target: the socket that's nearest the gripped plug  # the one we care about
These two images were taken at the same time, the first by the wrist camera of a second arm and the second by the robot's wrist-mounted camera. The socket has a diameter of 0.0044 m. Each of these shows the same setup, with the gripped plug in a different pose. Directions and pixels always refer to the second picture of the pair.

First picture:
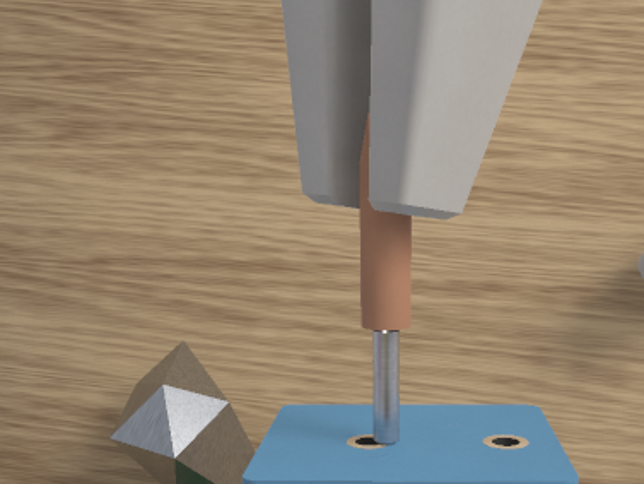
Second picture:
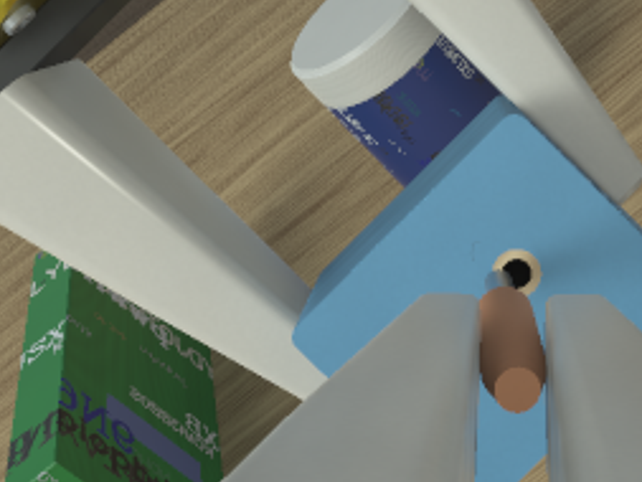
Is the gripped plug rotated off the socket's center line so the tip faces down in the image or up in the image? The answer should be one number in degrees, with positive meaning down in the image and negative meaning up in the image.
0.0
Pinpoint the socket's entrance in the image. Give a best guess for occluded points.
[516, 273]
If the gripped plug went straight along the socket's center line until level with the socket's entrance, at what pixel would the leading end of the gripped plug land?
[498, 282]

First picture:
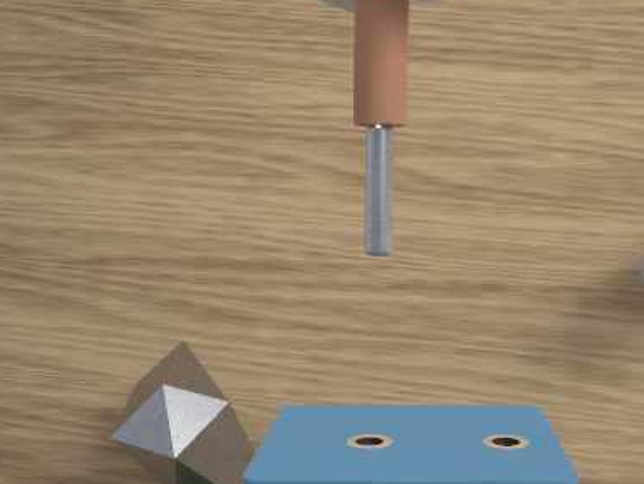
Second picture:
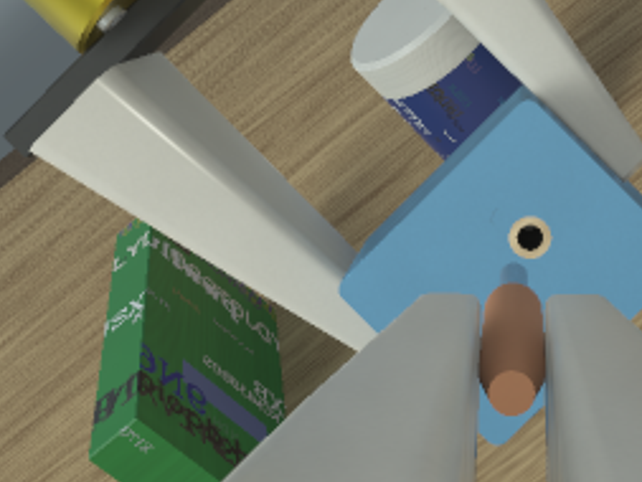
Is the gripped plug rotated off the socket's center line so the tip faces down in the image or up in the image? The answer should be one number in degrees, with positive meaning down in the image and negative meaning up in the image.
-1.3
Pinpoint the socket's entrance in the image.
[530, 237]
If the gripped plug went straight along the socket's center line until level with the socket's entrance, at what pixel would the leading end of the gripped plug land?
[514, 235]

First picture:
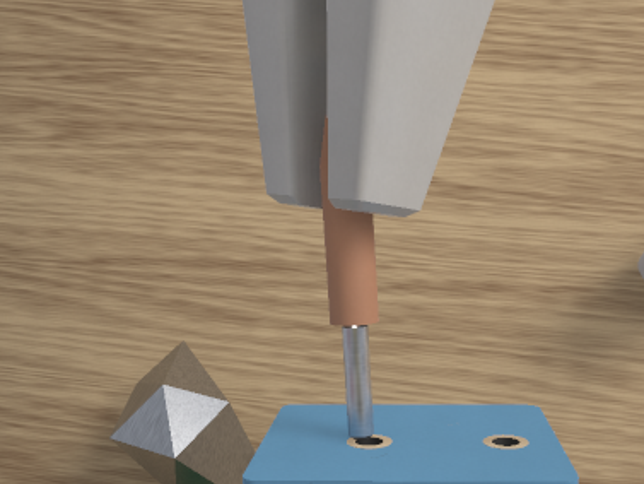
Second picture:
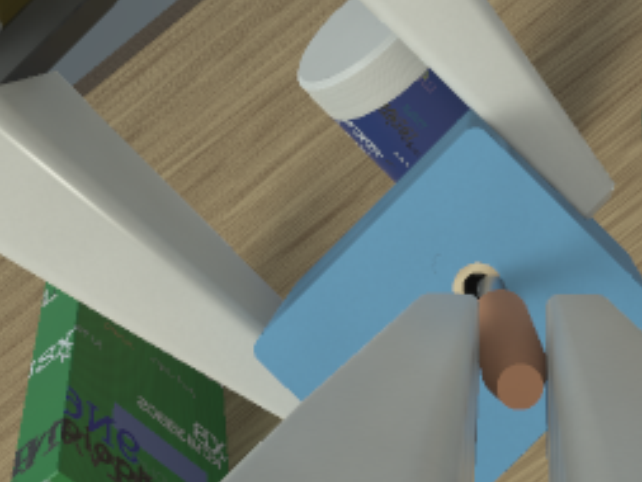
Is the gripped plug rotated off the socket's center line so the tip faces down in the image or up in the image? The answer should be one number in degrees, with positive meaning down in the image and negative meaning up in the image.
+0.8
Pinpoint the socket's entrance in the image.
[477, 287]
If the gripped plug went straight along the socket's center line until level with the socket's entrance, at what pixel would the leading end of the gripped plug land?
[491, 287]

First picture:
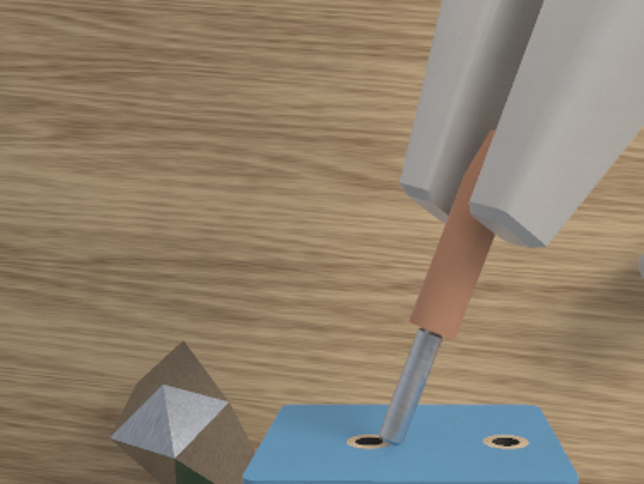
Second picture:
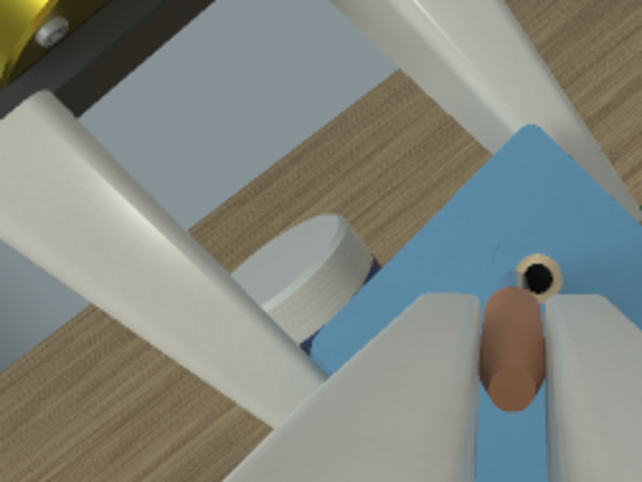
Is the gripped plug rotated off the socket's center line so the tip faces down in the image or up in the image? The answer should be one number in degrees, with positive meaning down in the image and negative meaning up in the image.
-19.5
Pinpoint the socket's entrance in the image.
[538, 278]
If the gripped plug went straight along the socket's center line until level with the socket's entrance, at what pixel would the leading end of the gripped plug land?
[512, 283]
